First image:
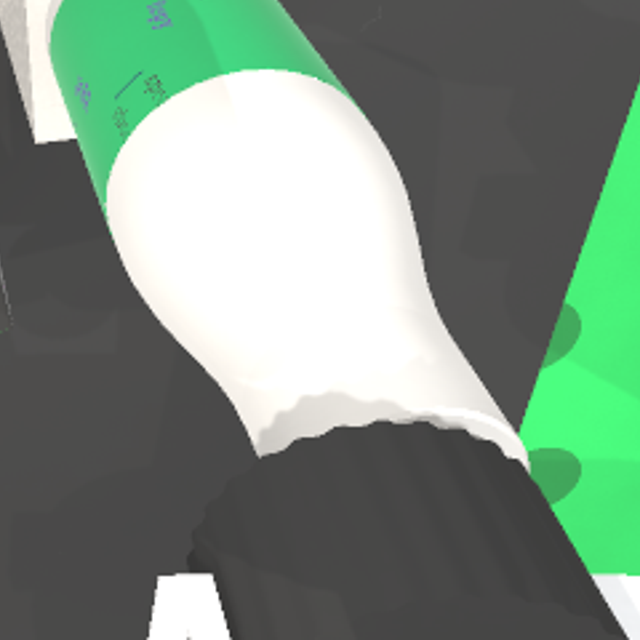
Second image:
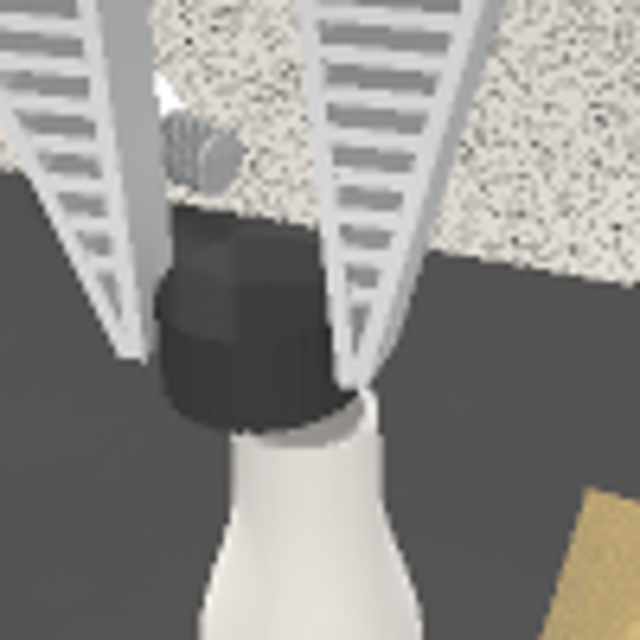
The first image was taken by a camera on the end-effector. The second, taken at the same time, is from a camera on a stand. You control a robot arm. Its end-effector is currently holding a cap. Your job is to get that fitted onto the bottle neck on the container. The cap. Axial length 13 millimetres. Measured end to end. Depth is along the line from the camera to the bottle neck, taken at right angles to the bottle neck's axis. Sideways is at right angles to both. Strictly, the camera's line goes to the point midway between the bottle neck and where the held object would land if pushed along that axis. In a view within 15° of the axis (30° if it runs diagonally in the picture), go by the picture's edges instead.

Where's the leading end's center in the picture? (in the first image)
x=364, y=549

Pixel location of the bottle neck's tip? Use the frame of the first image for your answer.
x=410, y=501

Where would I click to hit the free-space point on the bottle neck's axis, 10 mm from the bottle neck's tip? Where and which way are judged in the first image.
x=476, y=624

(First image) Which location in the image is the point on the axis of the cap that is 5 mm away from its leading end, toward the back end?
x=390, y=612

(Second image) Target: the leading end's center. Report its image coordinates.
x=265, y=378

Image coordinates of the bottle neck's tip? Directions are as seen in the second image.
x=304, y=409

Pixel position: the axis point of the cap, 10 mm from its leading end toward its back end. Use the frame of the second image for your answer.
x=258, y=309

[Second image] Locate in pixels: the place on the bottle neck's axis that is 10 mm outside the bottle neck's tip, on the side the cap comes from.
x=302, y=340

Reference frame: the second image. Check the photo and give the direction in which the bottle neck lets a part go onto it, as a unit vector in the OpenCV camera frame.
[0.08, 0.85, 0.52]

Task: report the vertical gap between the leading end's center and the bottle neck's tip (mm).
3.6 mm

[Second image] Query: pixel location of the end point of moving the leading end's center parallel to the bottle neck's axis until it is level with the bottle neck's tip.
x=265, y=403

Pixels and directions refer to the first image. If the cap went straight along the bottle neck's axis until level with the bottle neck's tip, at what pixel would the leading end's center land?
x=344, y=507

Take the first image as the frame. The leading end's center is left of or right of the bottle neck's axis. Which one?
left

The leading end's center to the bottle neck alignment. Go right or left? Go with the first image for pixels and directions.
right

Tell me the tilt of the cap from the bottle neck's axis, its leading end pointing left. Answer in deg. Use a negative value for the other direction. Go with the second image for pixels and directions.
-3

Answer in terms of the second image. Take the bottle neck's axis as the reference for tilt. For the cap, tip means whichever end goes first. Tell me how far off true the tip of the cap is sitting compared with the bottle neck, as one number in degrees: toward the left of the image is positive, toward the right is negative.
-3°
